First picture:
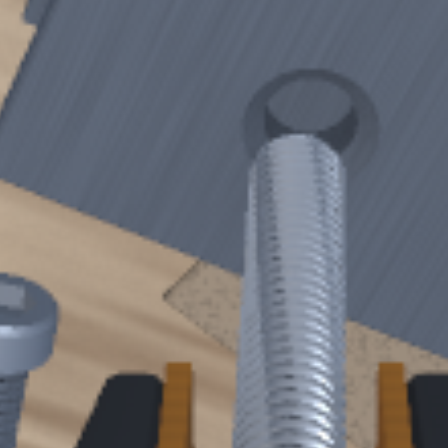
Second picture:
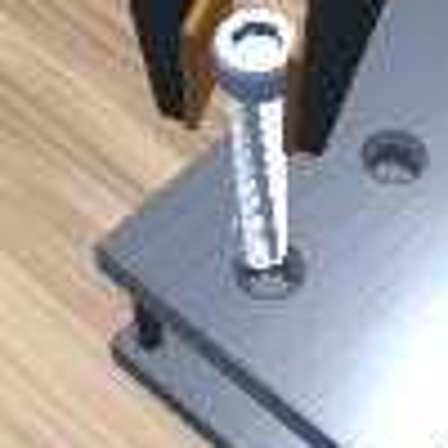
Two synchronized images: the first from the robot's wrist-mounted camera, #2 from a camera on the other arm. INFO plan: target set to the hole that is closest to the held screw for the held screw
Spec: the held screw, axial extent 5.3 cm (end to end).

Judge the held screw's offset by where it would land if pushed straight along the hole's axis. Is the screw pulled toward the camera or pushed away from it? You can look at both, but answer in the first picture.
pushed

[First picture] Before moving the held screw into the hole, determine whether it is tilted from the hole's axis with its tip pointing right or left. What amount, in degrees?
1 degree right

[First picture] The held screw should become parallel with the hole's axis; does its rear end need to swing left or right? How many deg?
1 degree right

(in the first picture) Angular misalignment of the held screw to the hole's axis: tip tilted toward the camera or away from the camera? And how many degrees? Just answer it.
1 degree toward

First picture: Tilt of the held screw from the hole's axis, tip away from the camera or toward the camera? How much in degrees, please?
1 degree toward

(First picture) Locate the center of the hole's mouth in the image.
(310, 131)

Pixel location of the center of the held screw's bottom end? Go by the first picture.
(297, 171)

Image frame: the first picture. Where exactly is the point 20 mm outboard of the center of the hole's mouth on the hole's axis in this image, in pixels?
(313, 248)

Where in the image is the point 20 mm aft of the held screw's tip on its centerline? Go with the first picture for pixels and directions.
(293, 301)

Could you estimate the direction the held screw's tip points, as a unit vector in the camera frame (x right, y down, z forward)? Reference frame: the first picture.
[0.02, -0.52, 0.85]

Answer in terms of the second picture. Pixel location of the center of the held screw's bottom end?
(261, 250)

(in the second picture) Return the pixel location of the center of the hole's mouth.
(269, 269)

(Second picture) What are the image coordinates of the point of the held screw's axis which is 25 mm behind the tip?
(259, 160)

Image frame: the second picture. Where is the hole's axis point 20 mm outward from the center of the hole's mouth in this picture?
(271, 200)

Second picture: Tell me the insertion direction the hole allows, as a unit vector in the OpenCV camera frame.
[-0.05, 0.48, 0.88]

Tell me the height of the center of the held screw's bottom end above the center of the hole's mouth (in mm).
6.2

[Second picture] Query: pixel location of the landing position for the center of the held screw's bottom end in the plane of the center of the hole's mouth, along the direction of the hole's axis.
(261, 270)

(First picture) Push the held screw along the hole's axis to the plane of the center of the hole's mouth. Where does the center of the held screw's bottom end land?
(296, 137)
